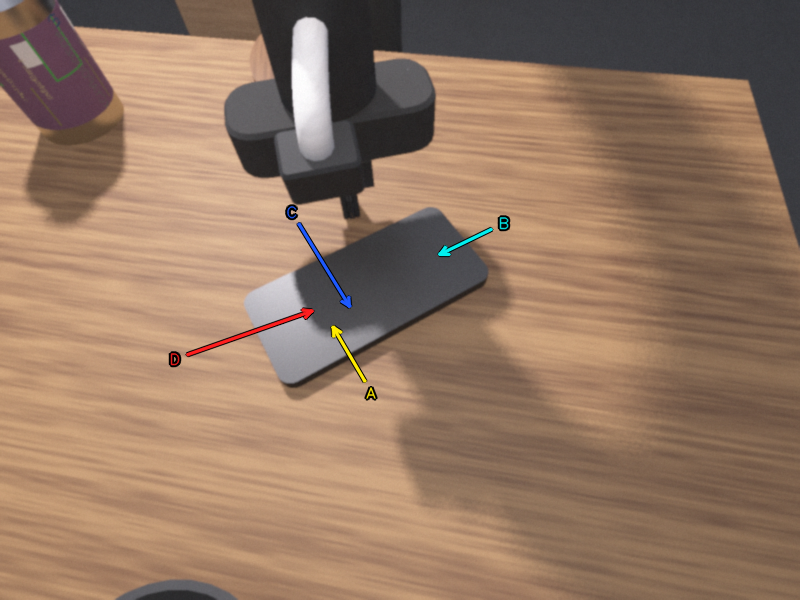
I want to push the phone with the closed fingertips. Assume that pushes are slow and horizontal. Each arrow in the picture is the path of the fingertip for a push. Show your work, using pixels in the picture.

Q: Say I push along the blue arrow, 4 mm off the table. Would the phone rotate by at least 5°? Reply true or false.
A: Center of mass: [368, 289]
Path: [299, 224] to [349, 306]
Looking along the push, its line passes 15 mm right of the center of mass.
Pushing on the right turns it counterclockwise.
Answer: true
